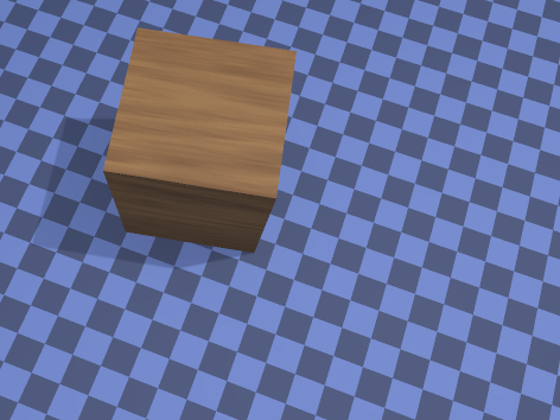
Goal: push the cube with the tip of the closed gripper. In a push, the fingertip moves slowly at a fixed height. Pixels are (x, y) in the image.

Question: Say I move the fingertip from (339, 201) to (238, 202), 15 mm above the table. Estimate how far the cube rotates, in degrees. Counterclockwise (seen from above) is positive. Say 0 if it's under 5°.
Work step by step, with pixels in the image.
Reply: In the image, it goes mostly left.
The center of mass is at (201, 151). Projected to the push's height, it's at (201, 168).
The push's line passes below the center of mass.
Pushing left, below the center of mass, turns it clockwise.
Answer: -32
